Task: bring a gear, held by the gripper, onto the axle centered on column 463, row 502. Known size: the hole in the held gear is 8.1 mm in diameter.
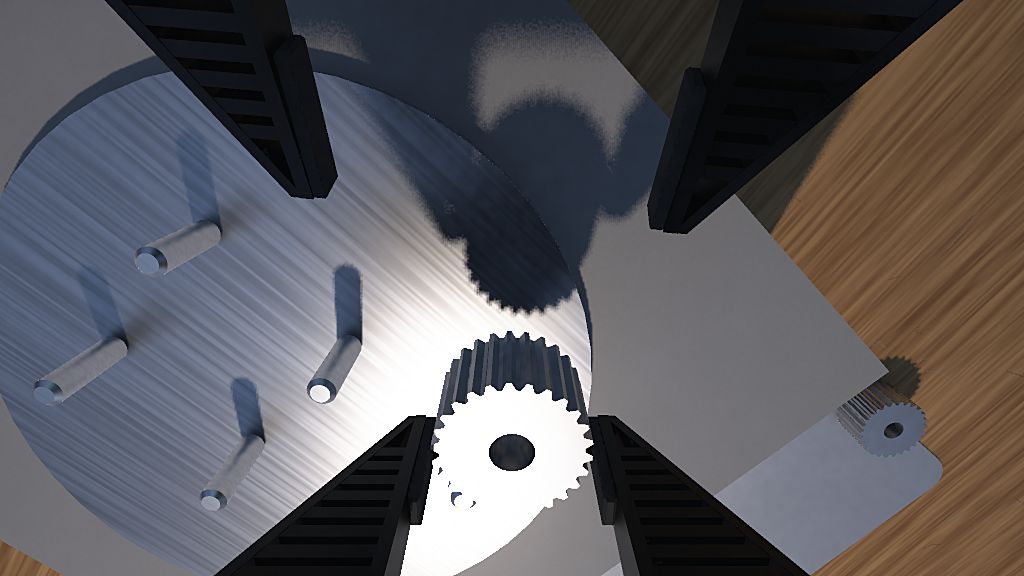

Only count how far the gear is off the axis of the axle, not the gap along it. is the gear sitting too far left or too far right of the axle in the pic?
too far right
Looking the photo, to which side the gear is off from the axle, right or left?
Right
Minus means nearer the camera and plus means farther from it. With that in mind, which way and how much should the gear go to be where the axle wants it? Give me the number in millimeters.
+31 mm
